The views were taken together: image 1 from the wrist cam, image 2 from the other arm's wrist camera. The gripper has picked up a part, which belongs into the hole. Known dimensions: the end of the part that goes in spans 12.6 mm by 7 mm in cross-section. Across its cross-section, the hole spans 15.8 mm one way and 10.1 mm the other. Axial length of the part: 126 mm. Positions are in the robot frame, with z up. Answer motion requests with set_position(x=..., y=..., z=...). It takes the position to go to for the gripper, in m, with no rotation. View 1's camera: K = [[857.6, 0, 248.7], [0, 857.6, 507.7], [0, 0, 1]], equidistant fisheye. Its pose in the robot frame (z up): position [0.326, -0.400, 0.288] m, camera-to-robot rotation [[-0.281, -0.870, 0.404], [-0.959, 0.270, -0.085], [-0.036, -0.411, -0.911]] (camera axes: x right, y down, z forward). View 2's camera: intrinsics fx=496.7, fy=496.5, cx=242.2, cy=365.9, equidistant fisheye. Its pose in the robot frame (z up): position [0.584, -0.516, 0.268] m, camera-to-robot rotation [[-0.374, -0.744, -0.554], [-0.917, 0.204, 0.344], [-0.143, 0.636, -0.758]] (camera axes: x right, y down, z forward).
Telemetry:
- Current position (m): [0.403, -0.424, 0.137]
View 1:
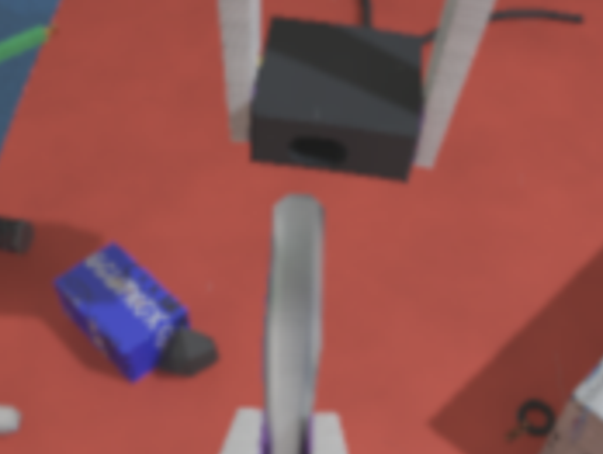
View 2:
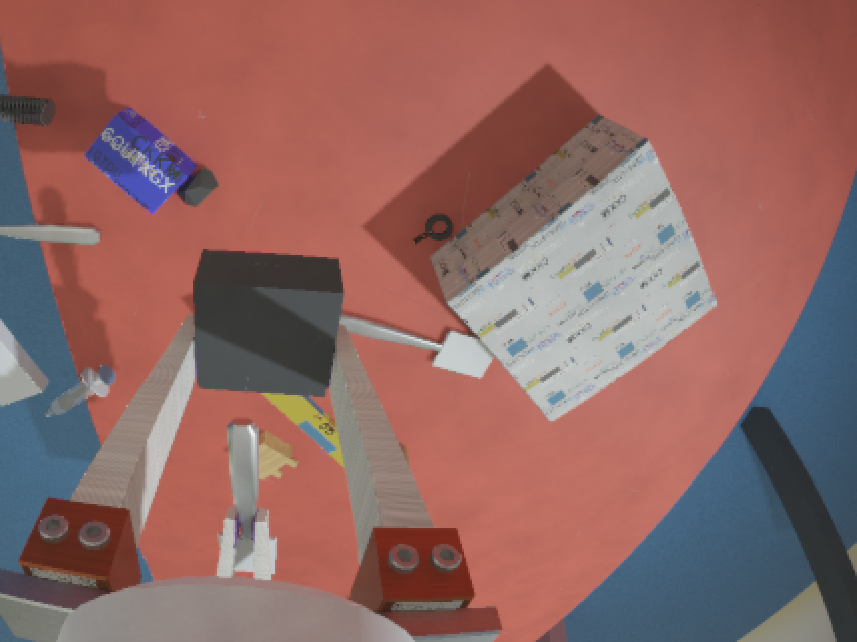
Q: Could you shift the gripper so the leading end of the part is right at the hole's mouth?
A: set_position(x=0.422, y=-0.435, z=0.133)
